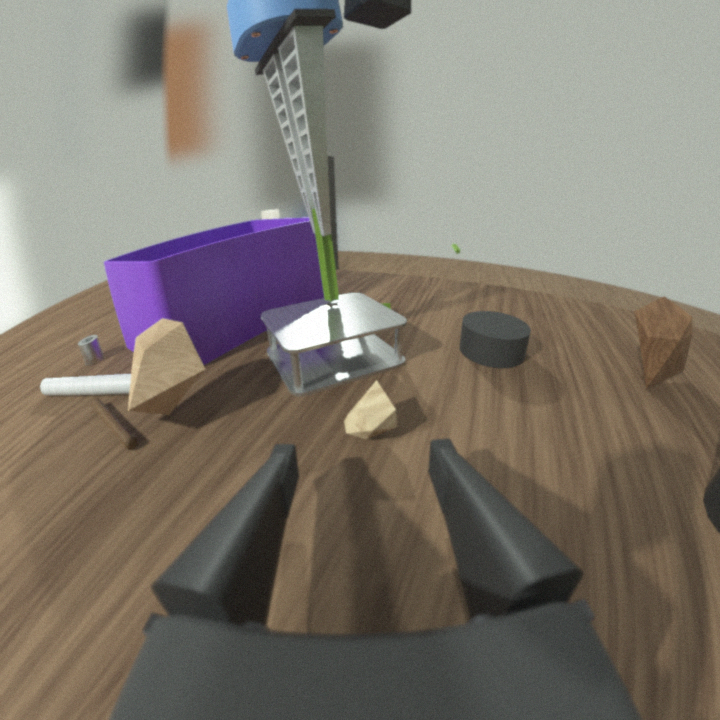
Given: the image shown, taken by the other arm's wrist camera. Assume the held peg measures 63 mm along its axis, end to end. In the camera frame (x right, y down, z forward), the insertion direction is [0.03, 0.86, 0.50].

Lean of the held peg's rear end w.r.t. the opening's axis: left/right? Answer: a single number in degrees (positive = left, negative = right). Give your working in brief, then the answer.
Leading end at (332, 298)
30 mm back along its center line: (327, 257)
If it were straight, that would be at (330, 256)
The difference has a component of 3.1 px left
At about 1.55 px/mm, that's 3.1 / 1.55 = 2.0 mm
Its rear end leans asin(2.0 / 30) = 4° that way, so its leading end points right
Answer: 4
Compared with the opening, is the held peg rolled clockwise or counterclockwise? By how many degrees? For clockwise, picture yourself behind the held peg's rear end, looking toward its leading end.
Hard to tell from this view: probably between 18 degrees clockwise and 14 degrees counterclockwise. I'd look again from closer, or from another side.
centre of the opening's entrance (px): (332, 304)
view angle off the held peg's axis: 64 degrees
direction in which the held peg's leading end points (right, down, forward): [0.08, 0.79, 0.61]
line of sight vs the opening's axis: 70 degrees
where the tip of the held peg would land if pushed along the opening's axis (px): (332, 304)
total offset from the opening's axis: 0.7 mm
